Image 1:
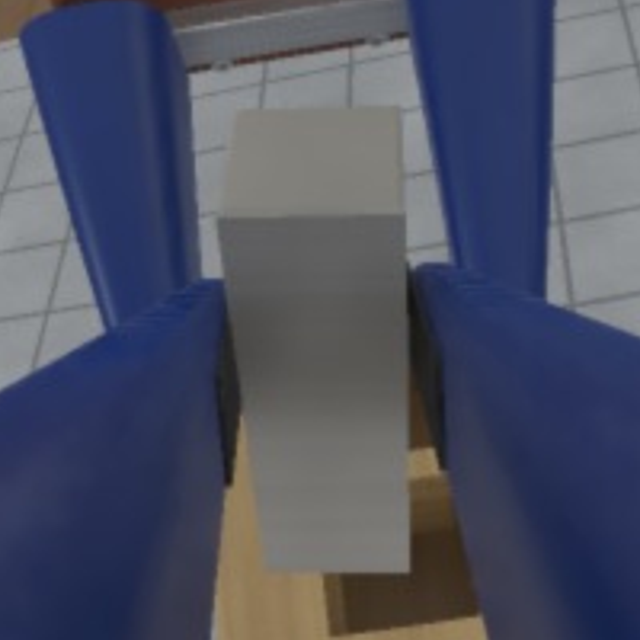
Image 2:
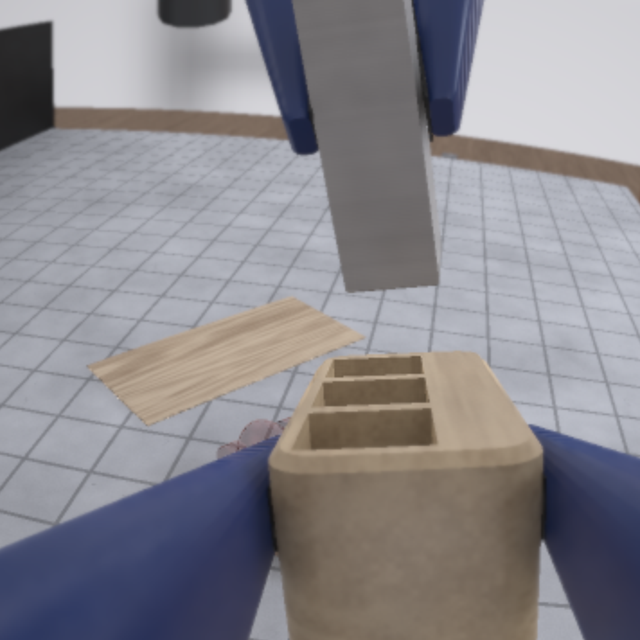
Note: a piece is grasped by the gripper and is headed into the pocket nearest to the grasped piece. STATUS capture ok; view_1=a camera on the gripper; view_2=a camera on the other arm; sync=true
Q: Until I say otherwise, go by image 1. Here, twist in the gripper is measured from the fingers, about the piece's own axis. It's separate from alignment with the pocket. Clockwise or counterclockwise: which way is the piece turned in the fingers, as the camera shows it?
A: clockwise

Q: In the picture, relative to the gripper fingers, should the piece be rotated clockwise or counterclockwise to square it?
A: It should be rotated counterclockwise.

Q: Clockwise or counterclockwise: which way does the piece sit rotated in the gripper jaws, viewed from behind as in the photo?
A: Clockwise

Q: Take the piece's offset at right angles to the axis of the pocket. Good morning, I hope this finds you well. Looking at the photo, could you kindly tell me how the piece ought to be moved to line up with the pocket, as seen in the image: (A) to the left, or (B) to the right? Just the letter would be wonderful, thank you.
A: B

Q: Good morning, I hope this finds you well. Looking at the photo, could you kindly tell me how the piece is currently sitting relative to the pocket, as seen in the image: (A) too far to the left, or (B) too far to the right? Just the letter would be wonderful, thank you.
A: A

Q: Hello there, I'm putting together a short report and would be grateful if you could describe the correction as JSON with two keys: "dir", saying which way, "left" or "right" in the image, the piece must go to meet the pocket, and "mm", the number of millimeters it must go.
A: {"dir": "right", "mm": 6}

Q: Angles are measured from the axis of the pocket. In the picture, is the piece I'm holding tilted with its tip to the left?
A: Yes

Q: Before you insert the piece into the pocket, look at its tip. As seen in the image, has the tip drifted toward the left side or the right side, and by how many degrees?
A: The left side, 3 degrees

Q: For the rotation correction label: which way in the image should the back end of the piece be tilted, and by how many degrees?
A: Left, 3°

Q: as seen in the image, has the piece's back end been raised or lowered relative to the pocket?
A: it's been raised.

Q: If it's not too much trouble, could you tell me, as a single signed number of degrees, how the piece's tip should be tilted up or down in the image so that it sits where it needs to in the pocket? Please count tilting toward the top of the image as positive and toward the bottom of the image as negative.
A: +23°

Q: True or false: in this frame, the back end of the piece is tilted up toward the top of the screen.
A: True

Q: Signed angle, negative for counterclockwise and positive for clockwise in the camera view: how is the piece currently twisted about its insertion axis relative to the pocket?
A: 6°

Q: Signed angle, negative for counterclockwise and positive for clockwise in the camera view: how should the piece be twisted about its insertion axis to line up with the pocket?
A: -6°

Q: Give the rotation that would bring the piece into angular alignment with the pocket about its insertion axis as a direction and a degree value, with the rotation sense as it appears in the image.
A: anticlockwise 6 deg

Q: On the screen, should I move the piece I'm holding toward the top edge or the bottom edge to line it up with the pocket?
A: top

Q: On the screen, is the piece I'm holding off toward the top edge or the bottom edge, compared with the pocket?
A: bottom
